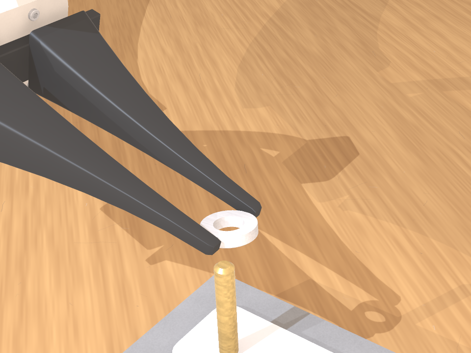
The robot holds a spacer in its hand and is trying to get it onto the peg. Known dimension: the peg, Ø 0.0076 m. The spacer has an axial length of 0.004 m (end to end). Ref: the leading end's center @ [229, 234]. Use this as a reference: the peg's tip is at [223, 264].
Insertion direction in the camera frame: [0.04, 0.85, 0.53]
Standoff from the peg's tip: 0.0152 m
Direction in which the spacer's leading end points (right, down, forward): [0.07, 0.91, 0.41]
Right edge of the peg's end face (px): [230, 264]
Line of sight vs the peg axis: 51.2 deg
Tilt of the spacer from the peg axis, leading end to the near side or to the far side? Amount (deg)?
Near side, 7.6 deg
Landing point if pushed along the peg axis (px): [231, 268]
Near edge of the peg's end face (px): [224, 268]
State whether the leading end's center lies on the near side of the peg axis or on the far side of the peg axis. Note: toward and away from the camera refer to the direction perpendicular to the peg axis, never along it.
Near side
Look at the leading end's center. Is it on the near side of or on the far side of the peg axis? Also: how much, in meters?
Near side, 0.0025 m
